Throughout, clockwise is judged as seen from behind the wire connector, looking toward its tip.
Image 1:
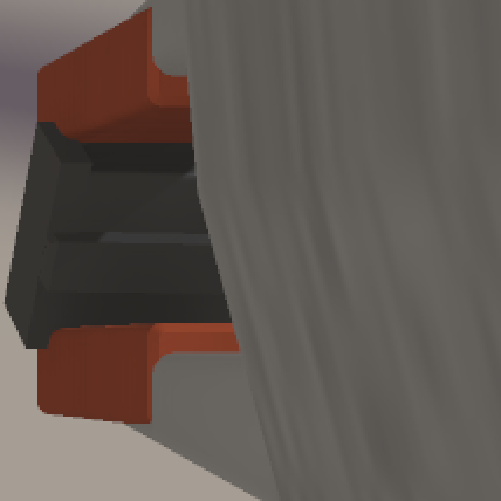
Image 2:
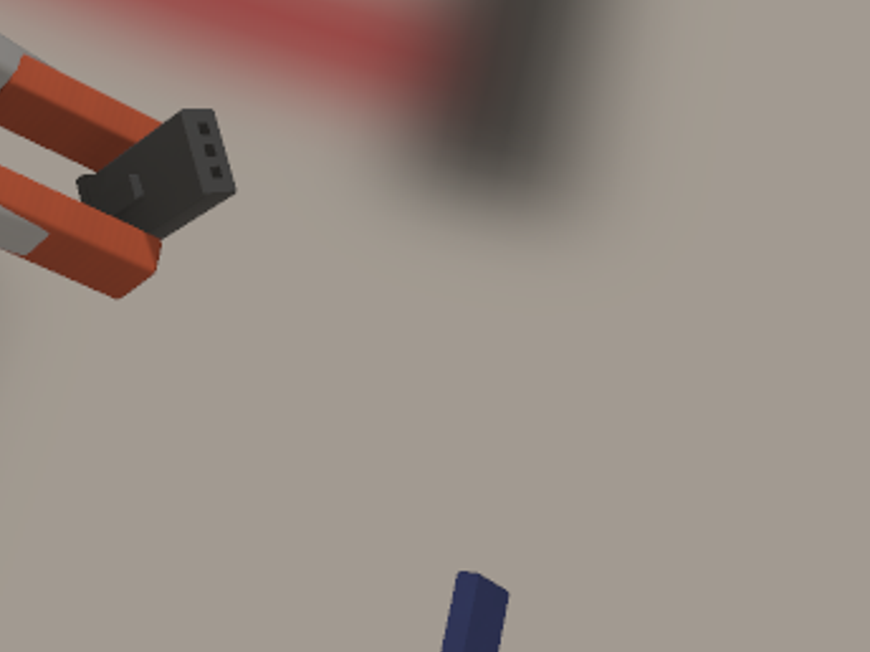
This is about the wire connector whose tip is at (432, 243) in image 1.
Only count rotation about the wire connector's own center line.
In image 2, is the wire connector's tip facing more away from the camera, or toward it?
toward

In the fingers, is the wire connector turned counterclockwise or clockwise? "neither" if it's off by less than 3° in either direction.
clockwise

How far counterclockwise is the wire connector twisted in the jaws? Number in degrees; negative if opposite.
-31
